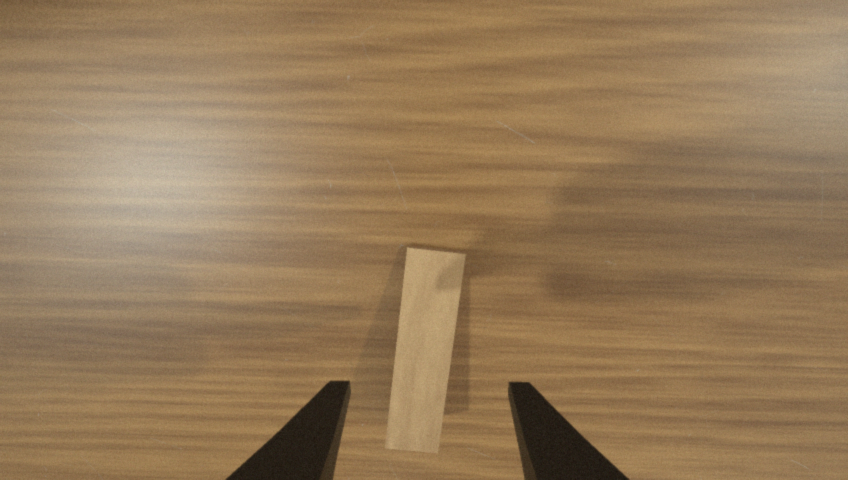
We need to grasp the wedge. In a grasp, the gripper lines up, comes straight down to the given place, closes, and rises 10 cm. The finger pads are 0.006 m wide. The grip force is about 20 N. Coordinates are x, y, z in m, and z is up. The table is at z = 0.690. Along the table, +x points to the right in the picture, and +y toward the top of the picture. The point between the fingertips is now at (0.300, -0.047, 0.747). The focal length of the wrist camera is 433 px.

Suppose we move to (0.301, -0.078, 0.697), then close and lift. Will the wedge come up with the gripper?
Yes.

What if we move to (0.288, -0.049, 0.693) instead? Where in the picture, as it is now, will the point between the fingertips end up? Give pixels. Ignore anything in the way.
(404, 308)

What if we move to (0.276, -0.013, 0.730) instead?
(363, 278)

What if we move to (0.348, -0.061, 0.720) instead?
(543, 368)

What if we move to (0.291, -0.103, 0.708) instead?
(410, 419)
